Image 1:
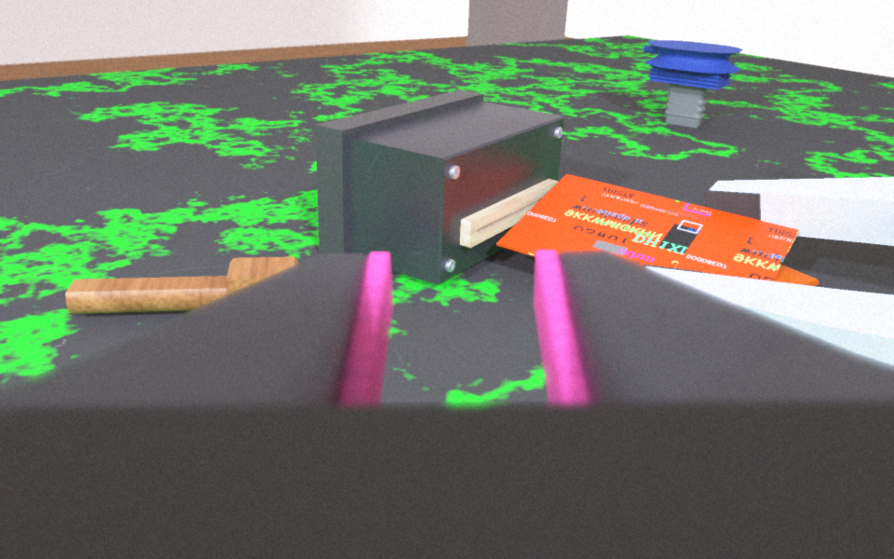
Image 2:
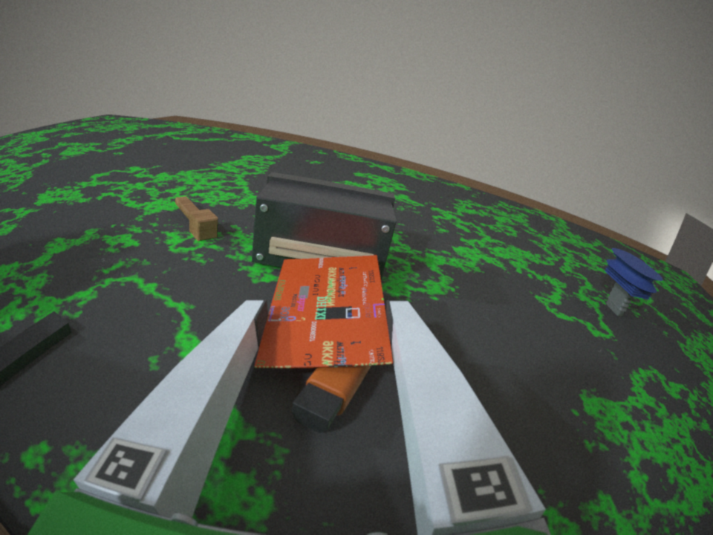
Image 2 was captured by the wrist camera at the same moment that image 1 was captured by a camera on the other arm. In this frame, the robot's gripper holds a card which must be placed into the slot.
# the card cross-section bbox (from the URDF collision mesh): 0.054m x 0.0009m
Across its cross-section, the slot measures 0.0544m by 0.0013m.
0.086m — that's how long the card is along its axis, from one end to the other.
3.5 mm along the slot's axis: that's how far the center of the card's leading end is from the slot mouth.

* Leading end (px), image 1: (533, 207)
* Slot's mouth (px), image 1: (517, 211)
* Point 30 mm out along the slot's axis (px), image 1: (593, 230)
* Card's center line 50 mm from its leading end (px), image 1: (666, 242)
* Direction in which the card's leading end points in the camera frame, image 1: [-0.84, -0.28, 0.47]
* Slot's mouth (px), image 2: (320, 255)
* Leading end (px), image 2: (330, 257)
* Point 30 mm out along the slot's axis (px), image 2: (315, 280)
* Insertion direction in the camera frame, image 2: [0.00, -0.47, 0.88]
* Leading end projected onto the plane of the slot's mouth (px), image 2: (330, 255)
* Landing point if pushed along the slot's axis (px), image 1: (525, 205)
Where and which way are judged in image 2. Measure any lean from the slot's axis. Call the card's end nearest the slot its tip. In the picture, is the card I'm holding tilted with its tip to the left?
Yes
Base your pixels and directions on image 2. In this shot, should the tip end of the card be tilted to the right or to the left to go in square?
It should be tilted to the right.
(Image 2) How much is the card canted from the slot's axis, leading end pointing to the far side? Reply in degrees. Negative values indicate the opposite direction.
-2
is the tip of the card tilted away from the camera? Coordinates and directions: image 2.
no
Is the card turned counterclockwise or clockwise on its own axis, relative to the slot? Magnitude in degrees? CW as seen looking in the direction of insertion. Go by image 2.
Counterclockwise, 13°
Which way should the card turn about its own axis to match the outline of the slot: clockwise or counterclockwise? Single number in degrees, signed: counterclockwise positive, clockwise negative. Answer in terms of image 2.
-13
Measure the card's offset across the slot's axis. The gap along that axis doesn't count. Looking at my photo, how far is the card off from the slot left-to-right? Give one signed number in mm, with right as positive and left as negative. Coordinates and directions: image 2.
+5.6 mm
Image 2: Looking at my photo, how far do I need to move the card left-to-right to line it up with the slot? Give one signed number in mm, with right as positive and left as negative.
-5.6 mm
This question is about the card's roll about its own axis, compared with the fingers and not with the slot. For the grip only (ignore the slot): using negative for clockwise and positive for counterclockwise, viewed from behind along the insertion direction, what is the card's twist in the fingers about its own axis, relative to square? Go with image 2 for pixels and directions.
2°
